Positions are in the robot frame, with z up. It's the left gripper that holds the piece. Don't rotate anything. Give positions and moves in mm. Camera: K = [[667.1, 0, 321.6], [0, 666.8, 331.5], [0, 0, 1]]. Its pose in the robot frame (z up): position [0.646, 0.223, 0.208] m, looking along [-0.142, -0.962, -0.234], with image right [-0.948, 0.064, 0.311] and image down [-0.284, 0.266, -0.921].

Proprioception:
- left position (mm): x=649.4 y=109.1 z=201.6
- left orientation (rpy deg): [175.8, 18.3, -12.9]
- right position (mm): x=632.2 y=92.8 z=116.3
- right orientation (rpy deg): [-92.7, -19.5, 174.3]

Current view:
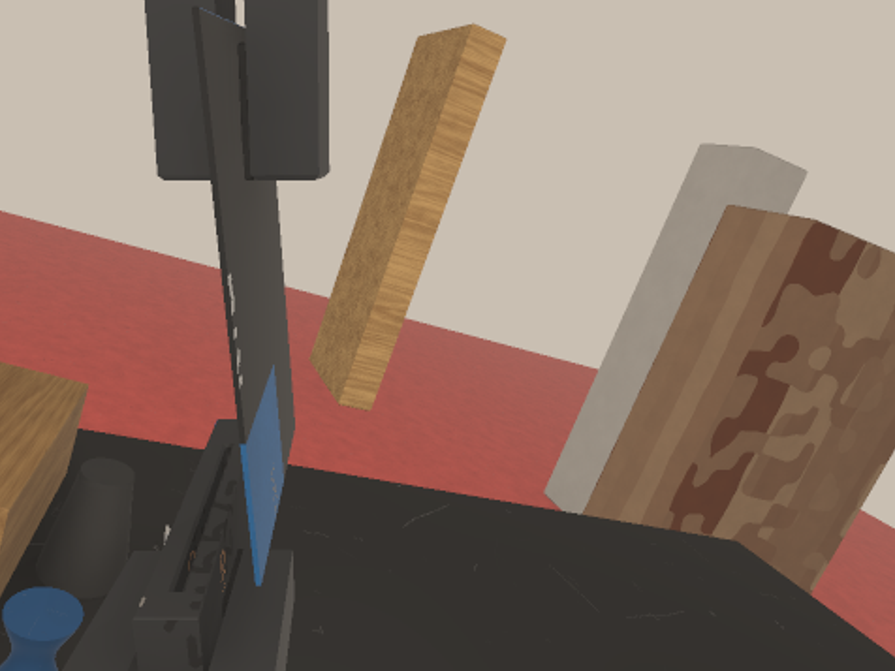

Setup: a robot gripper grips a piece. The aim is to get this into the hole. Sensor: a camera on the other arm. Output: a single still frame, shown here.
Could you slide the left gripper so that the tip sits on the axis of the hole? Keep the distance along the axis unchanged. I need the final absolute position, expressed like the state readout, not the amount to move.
x=663.9 y=103.2 z=196.6

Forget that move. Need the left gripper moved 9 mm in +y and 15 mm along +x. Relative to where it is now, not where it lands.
x=15.0 y=9.0 z=0.0
